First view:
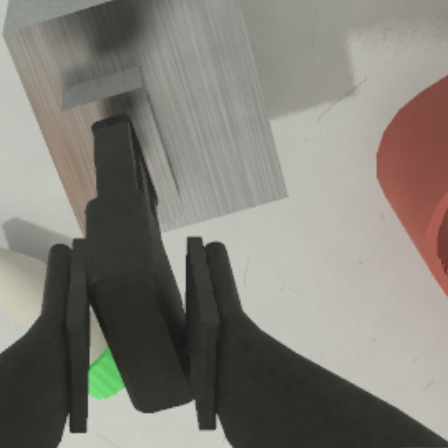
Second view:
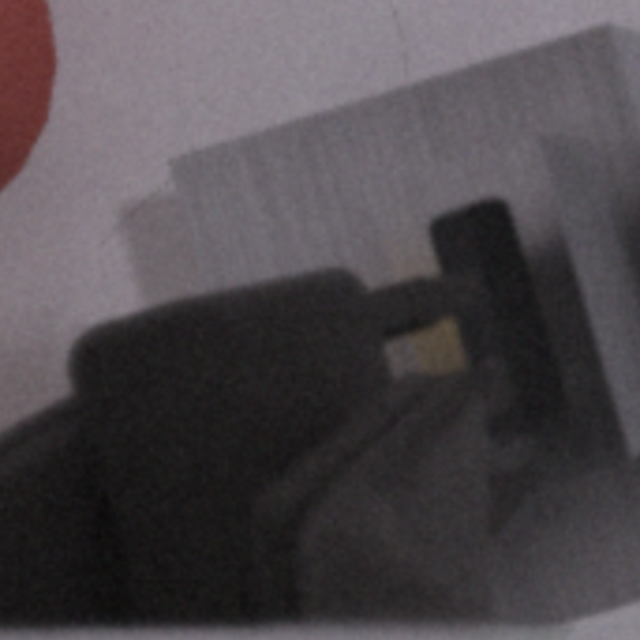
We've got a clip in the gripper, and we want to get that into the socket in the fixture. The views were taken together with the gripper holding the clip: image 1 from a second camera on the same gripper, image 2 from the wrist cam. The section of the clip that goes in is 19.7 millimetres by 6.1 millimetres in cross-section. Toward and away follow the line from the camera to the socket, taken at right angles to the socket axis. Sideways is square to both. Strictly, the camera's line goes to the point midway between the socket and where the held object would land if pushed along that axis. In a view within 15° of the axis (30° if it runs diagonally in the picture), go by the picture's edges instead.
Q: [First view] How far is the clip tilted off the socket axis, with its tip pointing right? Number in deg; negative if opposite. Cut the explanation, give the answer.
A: 0
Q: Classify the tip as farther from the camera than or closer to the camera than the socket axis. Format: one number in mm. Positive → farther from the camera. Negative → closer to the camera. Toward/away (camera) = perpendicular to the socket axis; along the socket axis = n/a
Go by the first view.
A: -4.3
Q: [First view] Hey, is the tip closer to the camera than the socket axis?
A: Yes
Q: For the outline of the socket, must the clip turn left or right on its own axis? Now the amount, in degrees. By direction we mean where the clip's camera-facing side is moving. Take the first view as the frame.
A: 0°
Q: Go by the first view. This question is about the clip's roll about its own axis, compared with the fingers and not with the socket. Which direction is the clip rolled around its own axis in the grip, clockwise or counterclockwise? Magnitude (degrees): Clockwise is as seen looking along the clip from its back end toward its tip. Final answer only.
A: Counterclockwise, 17°
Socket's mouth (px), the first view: (125, 166)
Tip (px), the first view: (125, 168)
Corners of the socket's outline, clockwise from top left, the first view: (89, 123), (128, 111), (160, 206), (123, 216)
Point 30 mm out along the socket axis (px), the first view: (136, 262)
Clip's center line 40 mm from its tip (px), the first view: (142, 319)
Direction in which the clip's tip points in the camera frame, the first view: [-0.06, -0.48, 0.87]
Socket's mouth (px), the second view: (499, 323)
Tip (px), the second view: (474, 390)
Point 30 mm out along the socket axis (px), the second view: (363, 379)
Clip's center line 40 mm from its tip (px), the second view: (243, 506)
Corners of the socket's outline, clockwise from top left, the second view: (423, 217), (505, 192), (576, 429), (493, 454)
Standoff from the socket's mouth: 8.5 mm
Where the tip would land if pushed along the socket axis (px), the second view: (505, 373)
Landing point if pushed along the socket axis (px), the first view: (122, 145)
